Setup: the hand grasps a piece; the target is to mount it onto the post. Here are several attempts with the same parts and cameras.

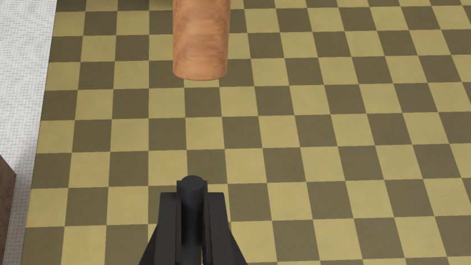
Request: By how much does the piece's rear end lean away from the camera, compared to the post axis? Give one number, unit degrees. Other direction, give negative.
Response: 9
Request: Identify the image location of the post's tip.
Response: [192, 182]
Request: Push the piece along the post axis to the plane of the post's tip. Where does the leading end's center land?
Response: [196, 185]
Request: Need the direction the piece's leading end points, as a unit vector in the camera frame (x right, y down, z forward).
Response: [-0.01, 0.88, 0.48]

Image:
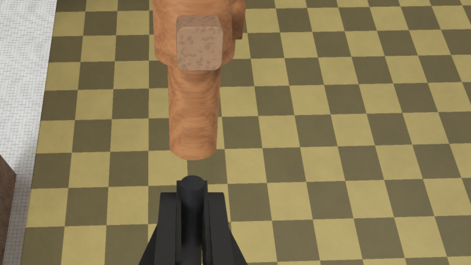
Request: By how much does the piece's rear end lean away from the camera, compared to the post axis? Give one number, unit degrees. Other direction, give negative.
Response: 0
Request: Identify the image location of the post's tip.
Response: [192, 182]
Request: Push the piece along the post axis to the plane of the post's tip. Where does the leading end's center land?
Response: [192, 182]
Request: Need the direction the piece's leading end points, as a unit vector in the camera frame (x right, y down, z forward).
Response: [0.00, 0.80, 0.61]

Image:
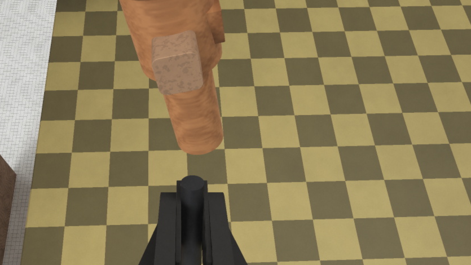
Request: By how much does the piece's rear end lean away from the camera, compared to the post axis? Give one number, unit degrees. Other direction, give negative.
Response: -13
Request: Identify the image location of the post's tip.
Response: [192, 182]
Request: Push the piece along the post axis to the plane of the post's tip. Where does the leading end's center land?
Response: [199, 178]
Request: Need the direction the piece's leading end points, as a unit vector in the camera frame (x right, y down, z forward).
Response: [0.19, 0.64, 0.75]

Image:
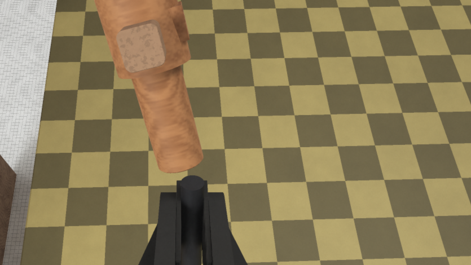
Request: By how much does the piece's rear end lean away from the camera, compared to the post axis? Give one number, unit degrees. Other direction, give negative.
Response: 12
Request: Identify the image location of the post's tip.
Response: [192, 182]
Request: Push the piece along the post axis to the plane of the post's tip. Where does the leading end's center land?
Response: [181, 187]
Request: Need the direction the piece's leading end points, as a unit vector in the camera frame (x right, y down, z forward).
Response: [0.24, 0.88, 0.41]

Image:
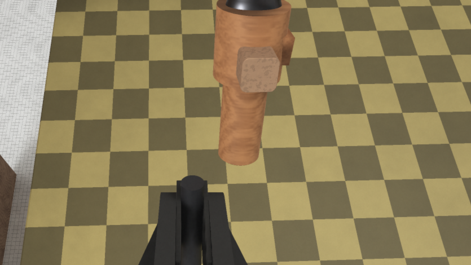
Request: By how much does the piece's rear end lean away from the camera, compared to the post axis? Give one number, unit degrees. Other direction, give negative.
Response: 1
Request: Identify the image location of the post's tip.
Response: [192, 182]
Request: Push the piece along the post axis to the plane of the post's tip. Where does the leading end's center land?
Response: [238, 154]
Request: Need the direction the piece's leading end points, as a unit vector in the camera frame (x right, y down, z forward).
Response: [-0.01, 0.80, 0.60]

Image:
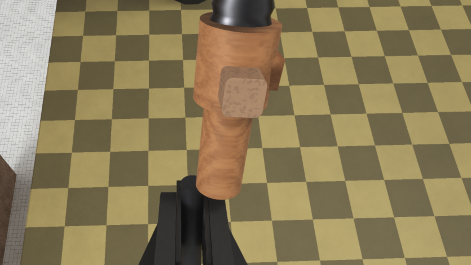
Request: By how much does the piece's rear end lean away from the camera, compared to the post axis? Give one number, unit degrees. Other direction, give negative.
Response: 5
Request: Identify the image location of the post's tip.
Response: [192, 182]
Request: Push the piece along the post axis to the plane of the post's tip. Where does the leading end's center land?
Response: [217, 188]
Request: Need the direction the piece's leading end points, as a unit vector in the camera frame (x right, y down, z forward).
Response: [-0.07, 0.84, 0.54]

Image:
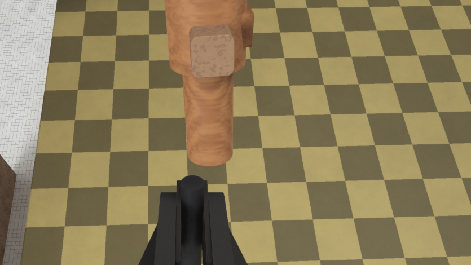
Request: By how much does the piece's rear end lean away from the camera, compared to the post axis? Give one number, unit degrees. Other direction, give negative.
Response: 3
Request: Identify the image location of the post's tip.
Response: [192, 182]
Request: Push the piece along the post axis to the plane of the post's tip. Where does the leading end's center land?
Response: [209, 178]
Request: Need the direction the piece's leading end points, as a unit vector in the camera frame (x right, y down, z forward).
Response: [0.06, 0.82, 0.56]

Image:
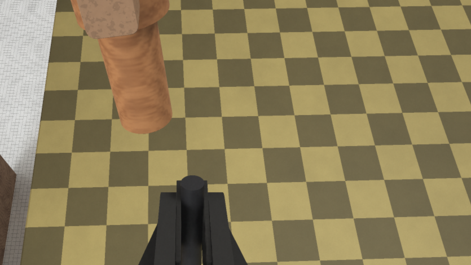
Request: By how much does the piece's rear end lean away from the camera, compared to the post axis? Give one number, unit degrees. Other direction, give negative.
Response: -7
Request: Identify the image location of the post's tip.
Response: [192, 182]
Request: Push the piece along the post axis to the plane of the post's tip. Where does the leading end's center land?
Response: [151, 195]
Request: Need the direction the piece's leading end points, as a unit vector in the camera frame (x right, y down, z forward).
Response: [0.11, 0.71, 0.70]
